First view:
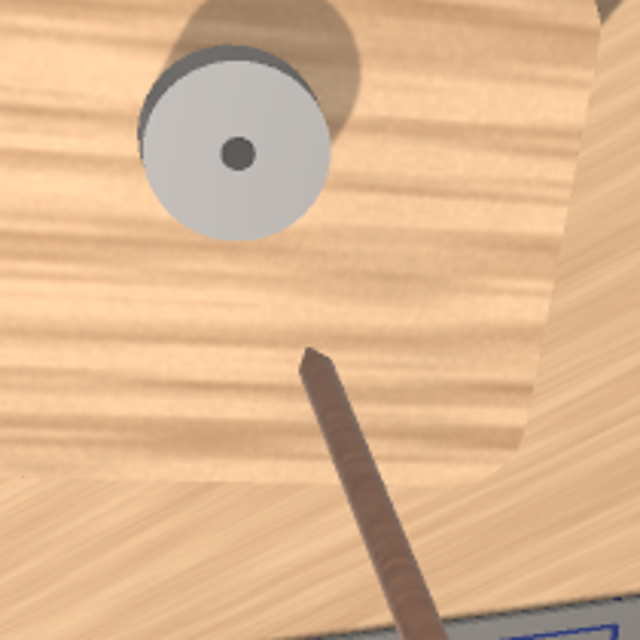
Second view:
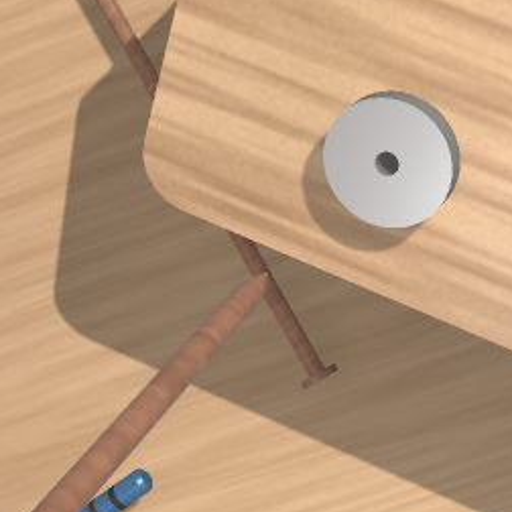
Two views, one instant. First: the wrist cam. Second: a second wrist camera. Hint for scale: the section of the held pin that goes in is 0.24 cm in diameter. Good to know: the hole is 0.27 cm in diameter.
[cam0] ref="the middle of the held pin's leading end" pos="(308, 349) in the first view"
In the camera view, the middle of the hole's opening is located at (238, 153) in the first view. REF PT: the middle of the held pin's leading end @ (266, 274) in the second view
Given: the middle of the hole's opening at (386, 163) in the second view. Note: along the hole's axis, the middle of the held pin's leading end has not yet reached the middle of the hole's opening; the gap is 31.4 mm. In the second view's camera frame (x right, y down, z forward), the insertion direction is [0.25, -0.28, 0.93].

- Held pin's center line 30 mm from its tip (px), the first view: (393, 559)
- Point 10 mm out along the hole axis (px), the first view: (258, 211)
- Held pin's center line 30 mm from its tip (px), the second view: (79, 486)
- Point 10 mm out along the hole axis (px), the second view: (353, 192)
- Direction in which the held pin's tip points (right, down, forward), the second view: [0.26, -0.38, 0.89]
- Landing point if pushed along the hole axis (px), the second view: (387, 167)
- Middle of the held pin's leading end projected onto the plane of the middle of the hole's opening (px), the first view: (236, 148)
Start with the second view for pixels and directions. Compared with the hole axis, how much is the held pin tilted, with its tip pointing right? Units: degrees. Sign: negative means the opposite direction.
0
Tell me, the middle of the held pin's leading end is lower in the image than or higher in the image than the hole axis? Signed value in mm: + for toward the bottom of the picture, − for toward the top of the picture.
+0.4
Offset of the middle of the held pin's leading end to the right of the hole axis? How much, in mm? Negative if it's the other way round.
0.0
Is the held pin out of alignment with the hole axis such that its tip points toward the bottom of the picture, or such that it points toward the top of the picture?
Up
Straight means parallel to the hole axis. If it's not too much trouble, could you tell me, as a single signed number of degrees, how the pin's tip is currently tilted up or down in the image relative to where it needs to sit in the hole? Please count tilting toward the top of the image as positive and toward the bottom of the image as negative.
+6°
